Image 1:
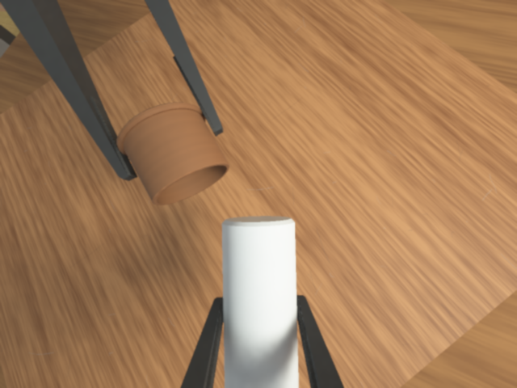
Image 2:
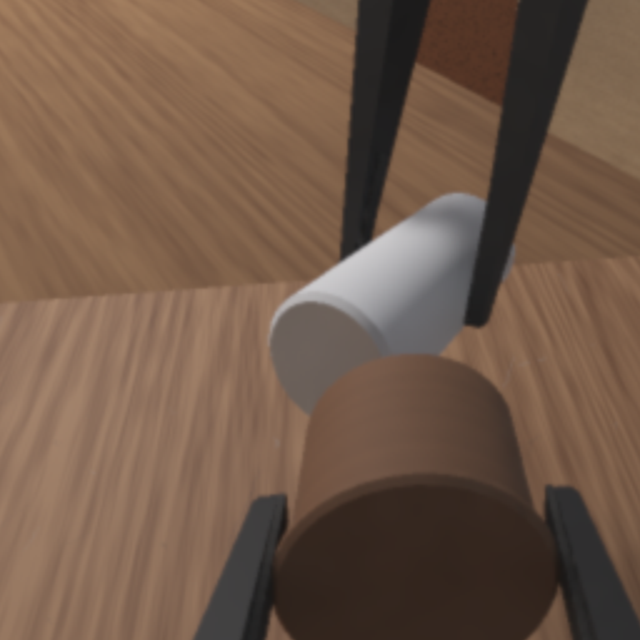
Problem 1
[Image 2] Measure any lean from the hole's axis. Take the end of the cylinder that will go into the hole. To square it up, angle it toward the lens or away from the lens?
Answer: Away from the lens
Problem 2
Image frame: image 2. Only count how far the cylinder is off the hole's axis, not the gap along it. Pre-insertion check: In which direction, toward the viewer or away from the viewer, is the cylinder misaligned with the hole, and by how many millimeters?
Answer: Away from the viewer, 4.9 mm
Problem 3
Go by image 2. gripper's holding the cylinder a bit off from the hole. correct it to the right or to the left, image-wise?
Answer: to the right
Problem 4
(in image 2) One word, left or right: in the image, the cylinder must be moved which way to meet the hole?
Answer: right
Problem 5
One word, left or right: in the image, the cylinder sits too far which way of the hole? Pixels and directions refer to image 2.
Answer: left
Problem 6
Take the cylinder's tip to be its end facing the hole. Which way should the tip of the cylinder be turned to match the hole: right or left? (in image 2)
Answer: Right
